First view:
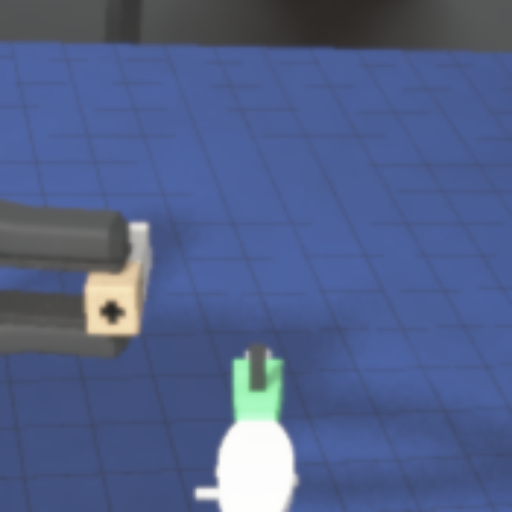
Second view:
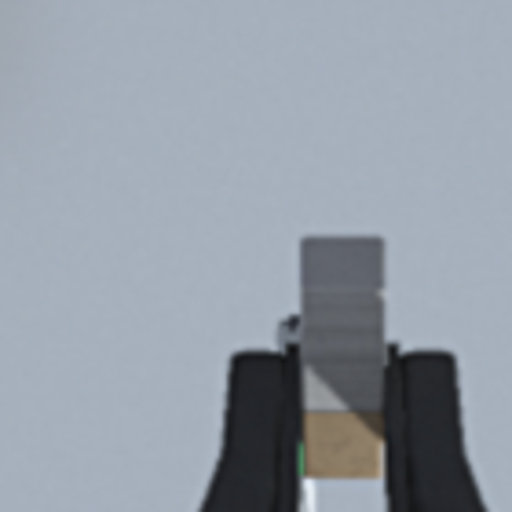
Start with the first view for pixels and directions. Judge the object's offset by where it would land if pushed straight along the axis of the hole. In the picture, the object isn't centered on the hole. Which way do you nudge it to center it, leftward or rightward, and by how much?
Leftward, 25.8 mm
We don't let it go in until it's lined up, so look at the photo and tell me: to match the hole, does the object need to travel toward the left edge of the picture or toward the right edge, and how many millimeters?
Toward the left edge, 25.8 mm
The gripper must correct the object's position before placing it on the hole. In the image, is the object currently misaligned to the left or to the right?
To the right
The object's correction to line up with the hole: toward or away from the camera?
Toward
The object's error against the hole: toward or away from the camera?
Away
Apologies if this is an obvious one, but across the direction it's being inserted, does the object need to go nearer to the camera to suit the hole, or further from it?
nearer
